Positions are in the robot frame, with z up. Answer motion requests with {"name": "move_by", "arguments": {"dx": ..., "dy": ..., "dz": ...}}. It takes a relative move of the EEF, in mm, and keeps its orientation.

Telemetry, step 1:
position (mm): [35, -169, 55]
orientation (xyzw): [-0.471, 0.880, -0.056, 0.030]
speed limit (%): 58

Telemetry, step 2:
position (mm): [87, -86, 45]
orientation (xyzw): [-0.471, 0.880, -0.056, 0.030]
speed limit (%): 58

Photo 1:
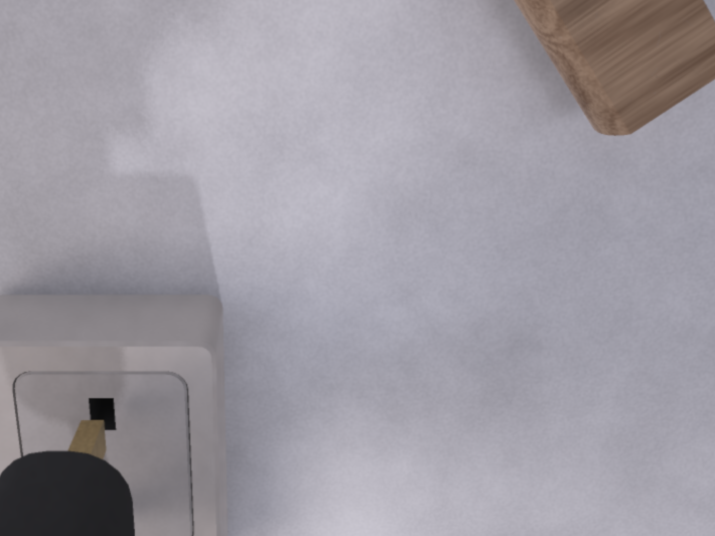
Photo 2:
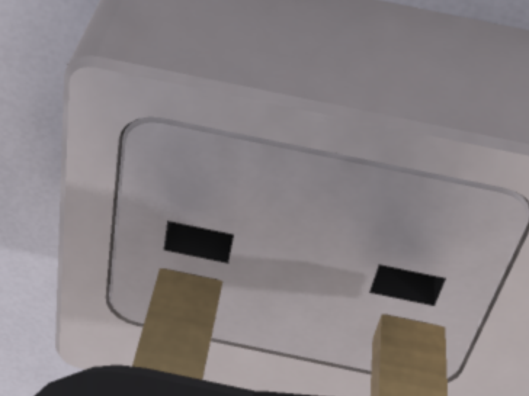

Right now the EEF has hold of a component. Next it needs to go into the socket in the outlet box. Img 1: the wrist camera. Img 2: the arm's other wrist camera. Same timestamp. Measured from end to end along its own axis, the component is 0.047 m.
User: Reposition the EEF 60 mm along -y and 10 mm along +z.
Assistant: {"name": "move_by", "arguments": {"dx": 0, "dy": -60, "dz": 10}}
